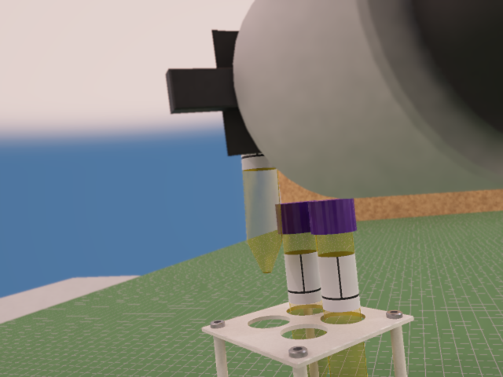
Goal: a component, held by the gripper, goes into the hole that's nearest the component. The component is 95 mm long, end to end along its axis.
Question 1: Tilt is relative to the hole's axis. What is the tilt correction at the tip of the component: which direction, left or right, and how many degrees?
Right, 2°
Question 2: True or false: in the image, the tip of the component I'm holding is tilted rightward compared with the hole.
False
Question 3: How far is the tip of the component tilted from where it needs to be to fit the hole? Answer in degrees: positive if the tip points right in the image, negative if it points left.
-2°
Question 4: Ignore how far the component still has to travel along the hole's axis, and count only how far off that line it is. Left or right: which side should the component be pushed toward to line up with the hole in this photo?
left
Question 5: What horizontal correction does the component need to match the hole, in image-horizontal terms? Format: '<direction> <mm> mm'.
left 1 mm
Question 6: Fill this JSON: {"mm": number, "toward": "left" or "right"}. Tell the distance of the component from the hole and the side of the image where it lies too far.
{"mm": 1, "toward": "right"}
